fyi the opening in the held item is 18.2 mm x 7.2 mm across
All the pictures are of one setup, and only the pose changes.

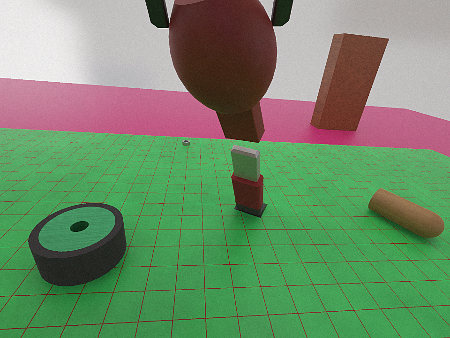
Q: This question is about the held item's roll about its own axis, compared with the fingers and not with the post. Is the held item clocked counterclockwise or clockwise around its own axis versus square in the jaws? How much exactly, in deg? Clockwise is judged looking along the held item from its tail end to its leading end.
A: clockwise, 27°

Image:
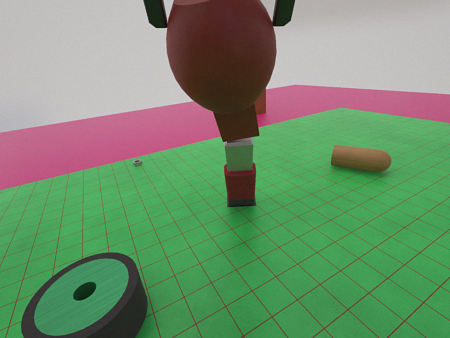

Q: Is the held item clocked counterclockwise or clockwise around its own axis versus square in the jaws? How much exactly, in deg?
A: clockwise, 1°
